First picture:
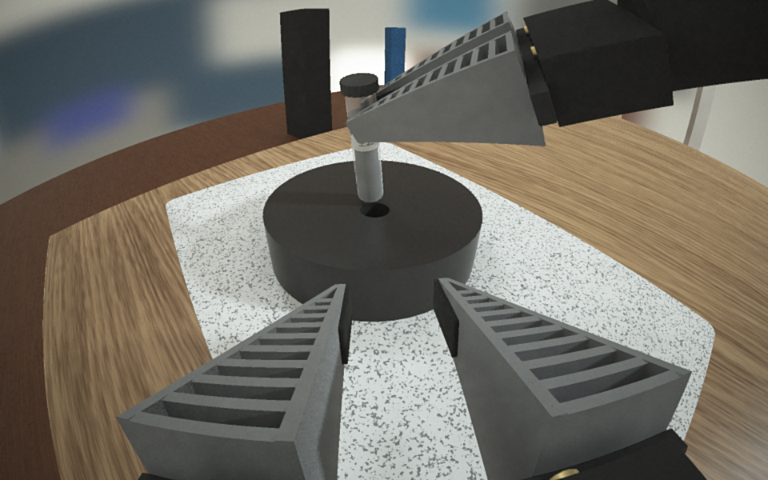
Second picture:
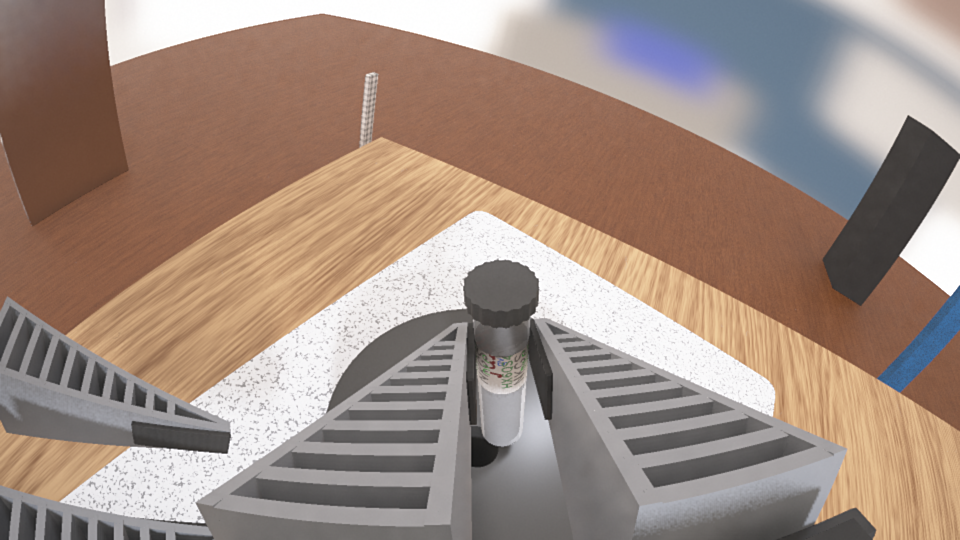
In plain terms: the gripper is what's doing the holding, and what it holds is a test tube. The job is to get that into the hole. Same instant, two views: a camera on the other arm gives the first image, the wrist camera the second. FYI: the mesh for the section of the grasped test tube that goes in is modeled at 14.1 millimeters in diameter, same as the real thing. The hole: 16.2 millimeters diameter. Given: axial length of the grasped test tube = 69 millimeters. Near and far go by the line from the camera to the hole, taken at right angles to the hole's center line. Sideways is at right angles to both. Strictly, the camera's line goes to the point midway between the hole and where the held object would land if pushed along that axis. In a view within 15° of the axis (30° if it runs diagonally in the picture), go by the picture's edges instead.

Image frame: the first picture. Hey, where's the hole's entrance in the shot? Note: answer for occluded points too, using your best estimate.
[374, 209]

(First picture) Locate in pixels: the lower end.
[370, 195]

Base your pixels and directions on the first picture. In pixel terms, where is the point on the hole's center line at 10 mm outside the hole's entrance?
[374, 193]

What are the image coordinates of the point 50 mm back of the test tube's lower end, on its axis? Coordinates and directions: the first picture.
[362, 115]

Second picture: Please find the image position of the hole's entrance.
[475, 446]

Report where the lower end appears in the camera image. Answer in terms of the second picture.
[502, 429]

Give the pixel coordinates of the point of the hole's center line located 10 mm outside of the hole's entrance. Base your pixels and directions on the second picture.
[481, 433]

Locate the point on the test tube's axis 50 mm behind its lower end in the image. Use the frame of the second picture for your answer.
[501, 337]

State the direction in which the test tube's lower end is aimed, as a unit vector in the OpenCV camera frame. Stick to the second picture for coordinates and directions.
[0.04, 0.75, 0.65]

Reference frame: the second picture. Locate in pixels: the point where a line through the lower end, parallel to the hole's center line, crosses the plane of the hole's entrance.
[499, 434]

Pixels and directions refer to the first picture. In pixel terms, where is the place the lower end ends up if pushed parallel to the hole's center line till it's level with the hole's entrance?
[370, 201]

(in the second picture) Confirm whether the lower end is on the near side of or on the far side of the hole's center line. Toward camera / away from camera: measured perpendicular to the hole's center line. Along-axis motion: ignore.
Far side

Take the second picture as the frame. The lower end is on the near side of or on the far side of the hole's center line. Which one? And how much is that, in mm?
Far side, 8 mm

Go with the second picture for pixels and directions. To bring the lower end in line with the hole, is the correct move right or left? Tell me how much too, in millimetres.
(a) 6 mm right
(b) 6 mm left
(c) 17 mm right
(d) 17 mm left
b
